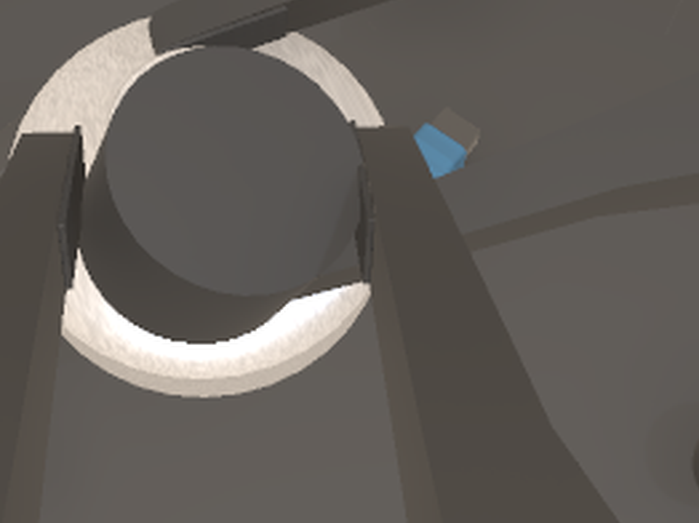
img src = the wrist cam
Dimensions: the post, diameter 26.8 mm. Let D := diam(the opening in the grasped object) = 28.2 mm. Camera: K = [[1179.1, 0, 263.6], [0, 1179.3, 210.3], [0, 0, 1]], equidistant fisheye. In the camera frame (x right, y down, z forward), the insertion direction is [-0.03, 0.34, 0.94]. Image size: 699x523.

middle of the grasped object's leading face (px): [192, 230]
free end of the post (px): [197, 127]
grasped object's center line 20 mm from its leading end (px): [233, 173]
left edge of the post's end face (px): [109, 133]
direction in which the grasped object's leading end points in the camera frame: [-0.29, 0.35, 0.89]
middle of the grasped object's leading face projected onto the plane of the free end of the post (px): [194, 248]
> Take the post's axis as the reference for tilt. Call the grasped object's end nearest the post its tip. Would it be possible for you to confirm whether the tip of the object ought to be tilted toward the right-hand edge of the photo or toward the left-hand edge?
It ought to be tilted toward the right-hand edge.
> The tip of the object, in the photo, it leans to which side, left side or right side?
left
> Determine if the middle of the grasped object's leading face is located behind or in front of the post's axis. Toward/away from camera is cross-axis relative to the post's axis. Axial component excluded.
in front
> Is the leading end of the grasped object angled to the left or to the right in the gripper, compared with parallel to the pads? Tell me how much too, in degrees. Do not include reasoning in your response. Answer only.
left, 16 deg
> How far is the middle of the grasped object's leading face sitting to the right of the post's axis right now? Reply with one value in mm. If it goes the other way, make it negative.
-1.8
